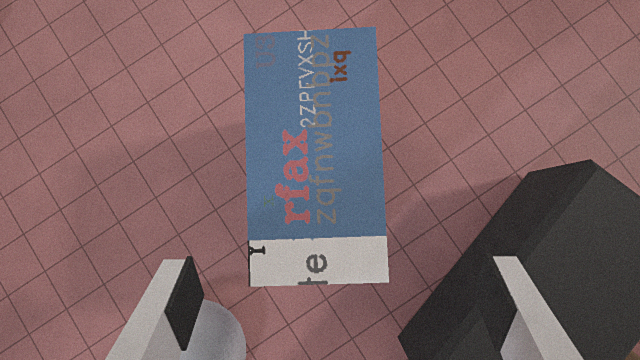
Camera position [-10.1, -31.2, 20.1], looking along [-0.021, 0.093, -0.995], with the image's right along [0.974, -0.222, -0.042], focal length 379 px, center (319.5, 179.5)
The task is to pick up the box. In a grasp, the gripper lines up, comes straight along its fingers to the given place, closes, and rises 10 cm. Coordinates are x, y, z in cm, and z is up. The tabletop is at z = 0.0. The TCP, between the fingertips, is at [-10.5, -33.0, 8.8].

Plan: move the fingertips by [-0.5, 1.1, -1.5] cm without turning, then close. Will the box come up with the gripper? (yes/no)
yes

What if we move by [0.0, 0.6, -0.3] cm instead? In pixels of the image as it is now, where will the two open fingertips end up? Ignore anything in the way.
[198, 255] and [470, 252]

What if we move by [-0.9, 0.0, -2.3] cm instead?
[196, 270] and [427, 268]

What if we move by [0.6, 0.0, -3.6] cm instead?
[246, 257] and [459, 255]

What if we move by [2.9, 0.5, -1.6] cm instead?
[295, 234] and [542, 231]

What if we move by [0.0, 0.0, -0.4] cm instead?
[203, 273] and [474, 271]

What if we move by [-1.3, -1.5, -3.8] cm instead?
[207, 306] and [418, 305]

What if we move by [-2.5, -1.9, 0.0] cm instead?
[130, 357] and [411, 358]

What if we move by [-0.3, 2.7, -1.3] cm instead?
[190, 190] and [434, 186]
